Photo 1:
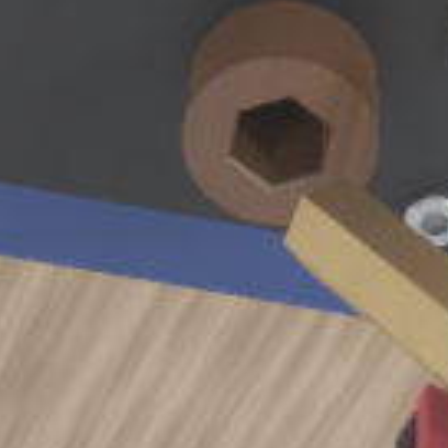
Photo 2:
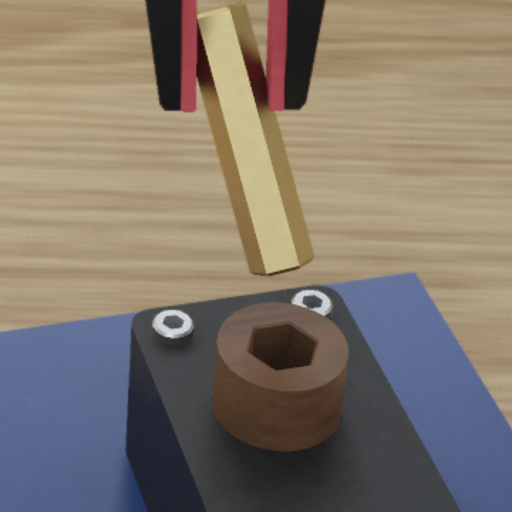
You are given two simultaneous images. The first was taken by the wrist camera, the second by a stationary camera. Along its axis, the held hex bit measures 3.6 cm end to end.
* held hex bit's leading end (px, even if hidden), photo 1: [323, 221]
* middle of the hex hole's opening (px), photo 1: [280, 144]
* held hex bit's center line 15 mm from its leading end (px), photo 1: [426, 303]
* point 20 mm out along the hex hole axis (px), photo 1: [270, 275]
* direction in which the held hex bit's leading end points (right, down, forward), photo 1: [-0.58, -0.42, 0.70]
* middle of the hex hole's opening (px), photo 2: [282, 345]
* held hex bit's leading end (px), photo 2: [283, 268]
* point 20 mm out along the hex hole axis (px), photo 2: [294, 228]
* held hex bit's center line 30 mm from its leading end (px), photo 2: [224, 52]
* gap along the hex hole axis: 9.7 mm
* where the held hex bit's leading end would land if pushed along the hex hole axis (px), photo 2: [277, 323]
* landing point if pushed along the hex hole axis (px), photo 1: [326, 160]
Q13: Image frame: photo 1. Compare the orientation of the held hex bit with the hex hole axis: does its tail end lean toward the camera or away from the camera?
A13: toward
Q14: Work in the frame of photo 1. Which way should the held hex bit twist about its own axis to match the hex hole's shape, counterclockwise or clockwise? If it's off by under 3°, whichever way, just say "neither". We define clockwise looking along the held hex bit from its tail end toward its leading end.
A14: counterclockwise
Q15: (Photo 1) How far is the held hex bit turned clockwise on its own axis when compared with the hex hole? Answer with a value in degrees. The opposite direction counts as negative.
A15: +15
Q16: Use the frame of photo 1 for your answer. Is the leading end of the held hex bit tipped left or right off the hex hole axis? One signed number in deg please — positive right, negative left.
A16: -34
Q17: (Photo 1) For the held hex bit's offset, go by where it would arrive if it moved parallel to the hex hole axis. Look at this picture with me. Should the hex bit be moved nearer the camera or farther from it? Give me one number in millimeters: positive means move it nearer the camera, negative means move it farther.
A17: +1.5 mm
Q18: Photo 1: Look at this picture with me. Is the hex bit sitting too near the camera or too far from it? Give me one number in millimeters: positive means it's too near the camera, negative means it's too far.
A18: -1.5 mm
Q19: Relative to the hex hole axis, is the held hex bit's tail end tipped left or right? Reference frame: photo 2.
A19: left
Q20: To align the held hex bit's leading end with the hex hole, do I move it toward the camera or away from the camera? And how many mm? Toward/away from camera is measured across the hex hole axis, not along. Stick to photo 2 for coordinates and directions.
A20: toward, 4.3 mm
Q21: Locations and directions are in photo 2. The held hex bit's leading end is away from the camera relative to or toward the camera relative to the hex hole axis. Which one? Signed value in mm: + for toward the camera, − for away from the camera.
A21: -4.3
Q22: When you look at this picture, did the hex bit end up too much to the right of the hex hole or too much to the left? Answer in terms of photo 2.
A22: left
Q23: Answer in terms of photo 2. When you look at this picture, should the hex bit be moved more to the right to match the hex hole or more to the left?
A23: right
